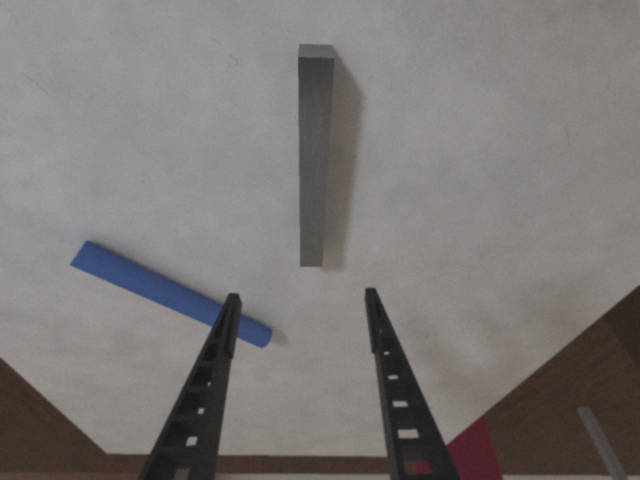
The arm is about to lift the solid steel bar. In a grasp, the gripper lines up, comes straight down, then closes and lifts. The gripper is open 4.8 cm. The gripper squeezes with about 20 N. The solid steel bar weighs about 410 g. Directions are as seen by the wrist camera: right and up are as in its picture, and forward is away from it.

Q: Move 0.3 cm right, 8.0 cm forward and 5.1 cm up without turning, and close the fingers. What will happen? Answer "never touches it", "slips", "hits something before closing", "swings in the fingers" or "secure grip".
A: never touches it

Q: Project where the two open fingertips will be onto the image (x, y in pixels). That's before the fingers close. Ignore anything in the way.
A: [274, 194] and [352, 190]

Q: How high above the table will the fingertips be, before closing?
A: 2.4 cm

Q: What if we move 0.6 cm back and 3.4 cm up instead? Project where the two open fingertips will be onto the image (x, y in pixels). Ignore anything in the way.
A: [236, 208] and [367, 202]

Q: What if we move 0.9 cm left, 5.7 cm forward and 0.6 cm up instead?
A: [248, 270] and [335, 266]

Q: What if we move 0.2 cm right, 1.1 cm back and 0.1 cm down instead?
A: [238, 307] and [374, 302]

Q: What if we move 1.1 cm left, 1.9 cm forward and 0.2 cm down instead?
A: [224, 294] and [333, 290]

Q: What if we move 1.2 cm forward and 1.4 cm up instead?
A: [246, 261] and [360, 256]

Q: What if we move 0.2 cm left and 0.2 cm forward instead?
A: [236, 297] and [358, 292]

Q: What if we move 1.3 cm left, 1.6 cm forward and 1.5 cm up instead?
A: [219, 257] and [329, 252]
